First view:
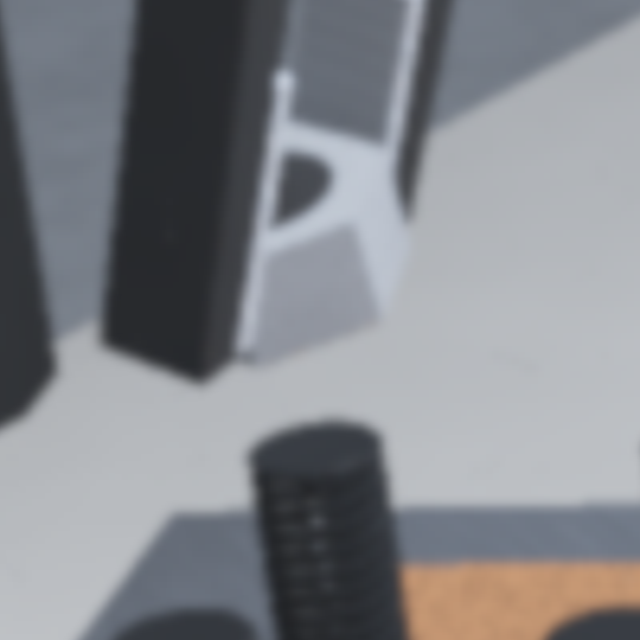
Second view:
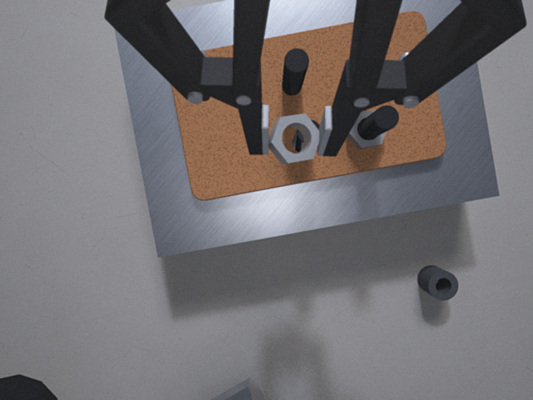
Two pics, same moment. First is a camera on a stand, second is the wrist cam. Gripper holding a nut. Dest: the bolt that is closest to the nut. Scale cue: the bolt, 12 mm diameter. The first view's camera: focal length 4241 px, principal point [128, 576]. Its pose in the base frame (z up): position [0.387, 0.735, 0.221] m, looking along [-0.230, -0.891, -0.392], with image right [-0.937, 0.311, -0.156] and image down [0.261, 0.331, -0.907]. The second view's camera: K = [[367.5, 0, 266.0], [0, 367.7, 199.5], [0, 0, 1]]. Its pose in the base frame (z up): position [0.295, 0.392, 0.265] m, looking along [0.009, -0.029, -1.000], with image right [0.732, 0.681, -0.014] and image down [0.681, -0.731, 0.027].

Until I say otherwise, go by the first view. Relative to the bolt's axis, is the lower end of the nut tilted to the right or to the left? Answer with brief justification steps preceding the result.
Lower end at [289, 294]
10 mm back along its center line: [259, 195]
If it were straight, that would be at [272, 183]
The difference has a component of 14.4 px to the left
At about 12.04 px/mm, that's 14.4 / 12.04 = 1.2 mm
Its tail end leans asin(1.2 / 10) = 7° that way, so its lower end points to the right
So: right
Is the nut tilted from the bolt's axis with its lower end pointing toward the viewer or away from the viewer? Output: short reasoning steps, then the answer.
If it were straight, the nut would be seen about 70° from end-on
It's seen about 59° from end-on
Its tail end leans 70 - 59 = 11° toward the viewer, so its lower end points away from the viewer
So: away
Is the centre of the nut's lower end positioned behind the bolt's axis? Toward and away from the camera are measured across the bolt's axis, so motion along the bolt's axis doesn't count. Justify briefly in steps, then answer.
Lower end at [289, 294], bolt at [313, 445]
Gap along the axis ≈ 9.4 mm
Pushed straight on, it lands at [304, 398]
Its miss has a component of 48.4 px away from the viewer
Scale that way ≈ 4.35 px/mm
Offset = 48.4 / 4.35 = 11.1 mm
So: yes
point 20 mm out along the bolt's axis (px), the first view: [279, 218]
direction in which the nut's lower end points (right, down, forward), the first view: [0.27, 0.79, 0.55]
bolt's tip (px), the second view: [309, 131]
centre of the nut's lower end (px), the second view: [290, 141]
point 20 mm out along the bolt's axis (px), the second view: [314, 124]
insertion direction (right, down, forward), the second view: [0.01, -0.03, 1.00]
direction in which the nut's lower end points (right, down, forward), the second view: [-0.21, -0.03, 0.98]
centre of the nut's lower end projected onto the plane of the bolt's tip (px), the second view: [289, 143]
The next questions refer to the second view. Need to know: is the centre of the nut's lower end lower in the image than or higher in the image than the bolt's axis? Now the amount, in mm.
5.6 mm lower
